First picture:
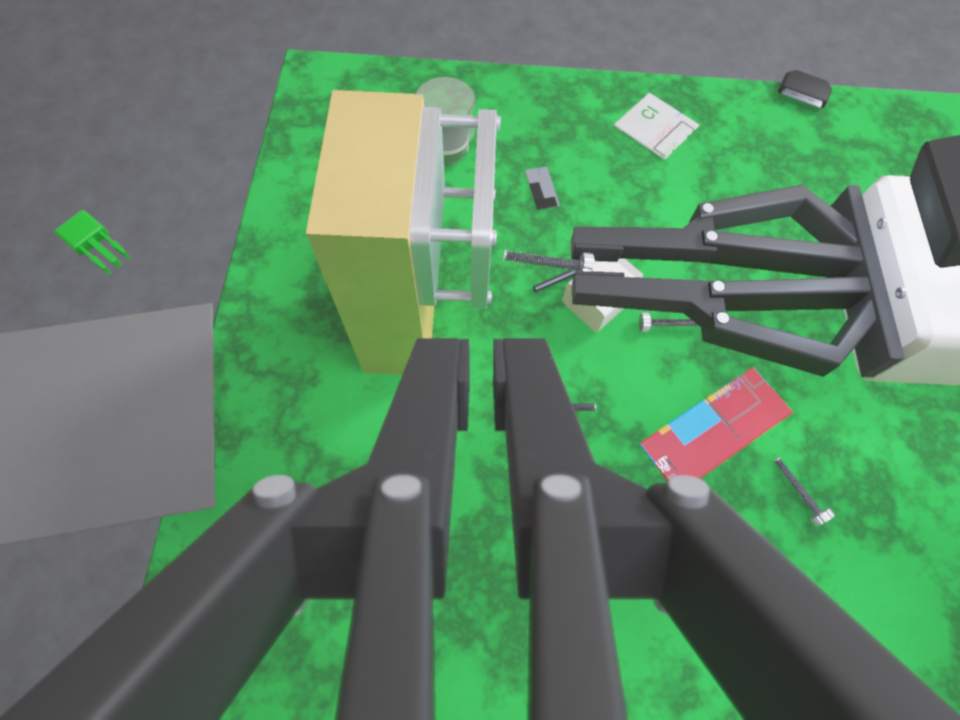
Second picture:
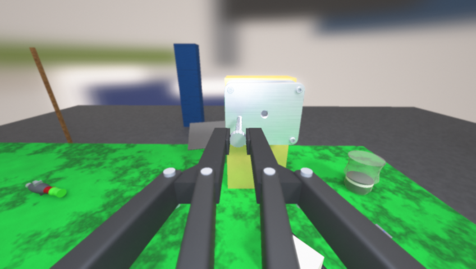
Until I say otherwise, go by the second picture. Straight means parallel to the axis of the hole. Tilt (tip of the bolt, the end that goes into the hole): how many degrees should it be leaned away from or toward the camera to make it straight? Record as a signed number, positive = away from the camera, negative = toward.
5°

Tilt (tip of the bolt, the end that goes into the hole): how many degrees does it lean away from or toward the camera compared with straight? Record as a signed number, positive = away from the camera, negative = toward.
-5°

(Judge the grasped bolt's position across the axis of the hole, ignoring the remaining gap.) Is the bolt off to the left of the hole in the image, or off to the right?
It's off to the left.

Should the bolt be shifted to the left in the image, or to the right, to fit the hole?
It should be shifted to the right.

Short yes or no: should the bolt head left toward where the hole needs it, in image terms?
No

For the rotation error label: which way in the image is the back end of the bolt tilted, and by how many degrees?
Left, 4°

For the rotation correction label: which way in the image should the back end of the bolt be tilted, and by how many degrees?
Right, 4°

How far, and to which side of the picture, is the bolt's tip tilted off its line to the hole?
4° to the right
